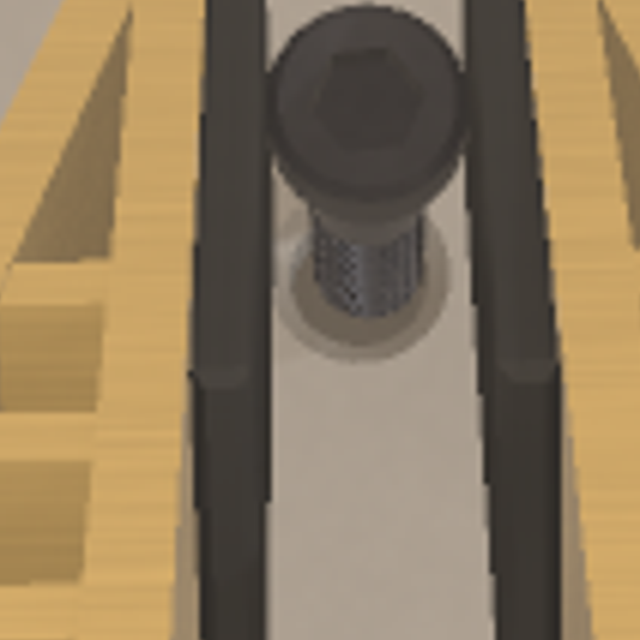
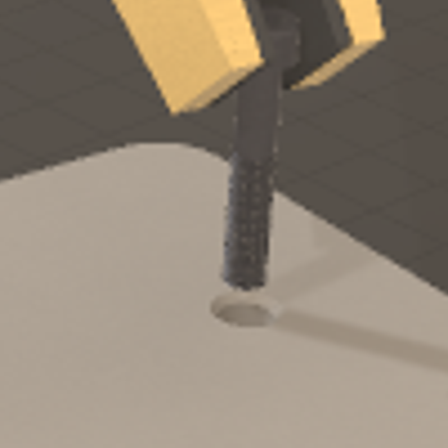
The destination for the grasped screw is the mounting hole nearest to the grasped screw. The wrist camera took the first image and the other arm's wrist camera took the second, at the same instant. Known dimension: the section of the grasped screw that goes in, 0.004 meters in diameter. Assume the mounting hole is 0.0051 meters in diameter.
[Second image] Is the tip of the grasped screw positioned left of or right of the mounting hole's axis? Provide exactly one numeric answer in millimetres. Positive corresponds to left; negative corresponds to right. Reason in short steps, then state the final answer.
Leading end at [244, 280], mounting hole at [247, 309]
Gap along the axis ≈ 2.8 mm
Pushed straight in, it lands at [241, 308]
Its miss has a component of 5.3 px left
Scale that way ≈ 11.31 px/mm
Offset = 5.3 / 11.31 = 0.5 mm
Final answer: 0.5

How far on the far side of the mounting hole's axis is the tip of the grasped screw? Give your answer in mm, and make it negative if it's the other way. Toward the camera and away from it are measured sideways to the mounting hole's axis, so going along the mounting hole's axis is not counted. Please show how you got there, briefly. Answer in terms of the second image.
Leading end at [244, 280], mounting hole at [247, 309]
Gap along the axis ≈ 2.8 mm
Pushed straight in, it lands at [241, 308]
Its miss has a component of 0.4 px farther from the camera
Scale that way ≈ 5.37 px/mm
Offset = 0.4 / 5.37 = 0.1 mm
Final answer: 0.1

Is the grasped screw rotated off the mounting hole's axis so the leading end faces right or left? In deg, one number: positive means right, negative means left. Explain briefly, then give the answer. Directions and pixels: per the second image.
Leading end at [244, 280]
20 mm back along its center line: [260, 72]
If it were straight, that would be at [261, 72]
The difference has a component of 1.2 px left
At about 11.78 px/mm, that's 1.2 / 11.78 = 0.1 mm
Its upper end leans asin(0.1 / 20) = 0° that way
Final answer: 0

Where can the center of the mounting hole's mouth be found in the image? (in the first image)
[359, 273]

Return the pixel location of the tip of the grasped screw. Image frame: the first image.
[368, 266]

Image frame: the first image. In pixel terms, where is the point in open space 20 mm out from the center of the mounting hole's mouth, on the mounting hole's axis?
[353, 146]

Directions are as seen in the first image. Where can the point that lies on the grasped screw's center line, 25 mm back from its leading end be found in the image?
[367, 99]

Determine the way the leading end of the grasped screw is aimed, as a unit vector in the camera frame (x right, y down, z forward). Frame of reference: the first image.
[0.03, 0.35, 0.94]

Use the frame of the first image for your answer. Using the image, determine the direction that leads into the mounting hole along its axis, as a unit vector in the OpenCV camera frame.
[0.04, 0.35, 0.94]

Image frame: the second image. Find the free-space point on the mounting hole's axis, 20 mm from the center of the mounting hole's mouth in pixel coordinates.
[264, 103]

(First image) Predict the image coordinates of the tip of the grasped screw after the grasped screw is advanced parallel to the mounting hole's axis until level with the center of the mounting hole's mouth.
[368, 282]
